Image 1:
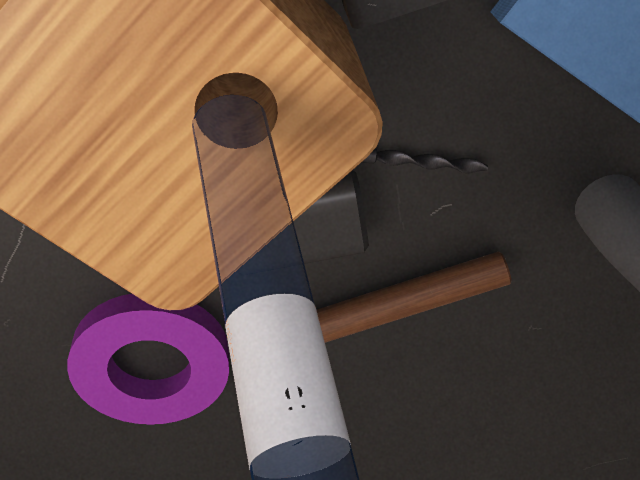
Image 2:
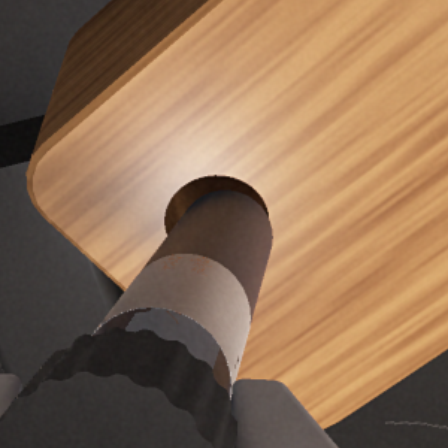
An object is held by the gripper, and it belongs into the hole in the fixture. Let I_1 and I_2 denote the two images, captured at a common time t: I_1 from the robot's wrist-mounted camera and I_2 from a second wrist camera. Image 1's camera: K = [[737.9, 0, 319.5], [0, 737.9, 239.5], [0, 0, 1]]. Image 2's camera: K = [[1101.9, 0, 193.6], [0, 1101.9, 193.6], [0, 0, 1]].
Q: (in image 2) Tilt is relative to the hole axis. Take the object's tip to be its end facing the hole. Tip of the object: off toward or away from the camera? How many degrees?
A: Away, 18°

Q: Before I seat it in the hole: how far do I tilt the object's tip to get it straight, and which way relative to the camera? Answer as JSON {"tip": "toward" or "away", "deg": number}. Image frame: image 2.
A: {"tip": "toward", "deg": 18}

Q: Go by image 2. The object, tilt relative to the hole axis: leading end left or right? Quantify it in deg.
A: 6° right

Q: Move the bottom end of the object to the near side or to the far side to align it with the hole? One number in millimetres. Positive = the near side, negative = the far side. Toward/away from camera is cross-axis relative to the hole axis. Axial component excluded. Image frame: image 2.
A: 0.3
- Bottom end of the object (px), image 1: (229, 120)
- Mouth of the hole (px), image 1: (236, 111)
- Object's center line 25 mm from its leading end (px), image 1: (247, 209)
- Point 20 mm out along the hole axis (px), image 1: (237, 155)
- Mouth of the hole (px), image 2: (216, 221)
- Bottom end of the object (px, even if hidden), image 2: (226, 235)
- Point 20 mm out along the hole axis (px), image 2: (217, 284)
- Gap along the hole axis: 4.4 mm
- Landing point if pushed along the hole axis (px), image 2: (225, 223)
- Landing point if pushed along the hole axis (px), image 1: (229, 111)
